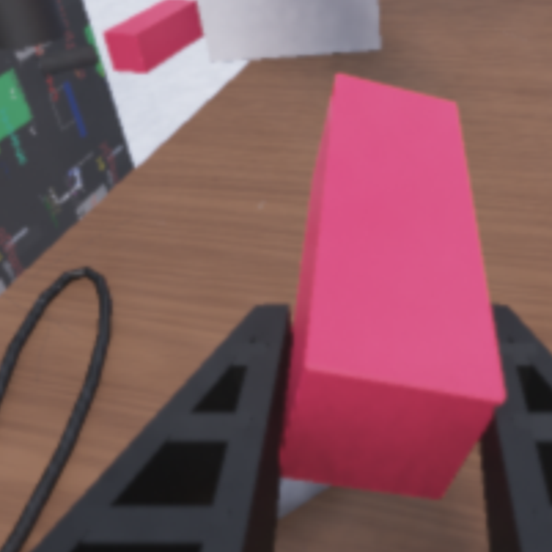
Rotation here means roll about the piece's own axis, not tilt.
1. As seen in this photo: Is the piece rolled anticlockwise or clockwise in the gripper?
Clockwise

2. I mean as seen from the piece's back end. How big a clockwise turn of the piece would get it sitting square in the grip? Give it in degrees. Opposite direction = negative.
-15
